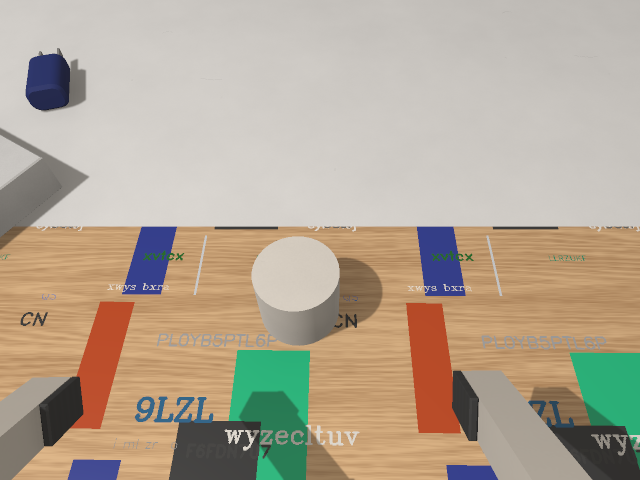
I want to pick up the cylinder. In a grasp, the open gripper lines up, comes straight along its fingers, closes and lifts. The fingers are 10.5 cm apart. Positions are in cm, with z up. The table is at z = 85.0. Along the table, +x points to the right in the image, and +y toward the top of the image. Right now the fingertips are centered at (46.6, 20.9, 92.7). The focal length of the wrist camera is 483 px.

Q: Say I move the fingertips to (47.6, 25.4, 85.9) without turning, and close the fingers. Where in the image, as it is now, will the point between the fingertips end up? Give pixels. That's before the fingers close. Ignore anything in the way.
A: (310, 342)

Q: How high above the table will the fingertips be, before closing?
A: 0.9 cm

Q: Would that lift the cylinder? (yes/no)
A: no

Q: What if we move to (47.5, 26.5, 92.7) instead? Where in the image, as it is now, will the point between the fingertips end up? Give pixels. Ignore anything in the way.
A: (302, 233)

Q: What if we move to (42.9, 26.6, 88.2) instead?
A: (199, 296)

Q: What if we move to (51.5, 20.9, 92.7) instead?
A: (438, 390)
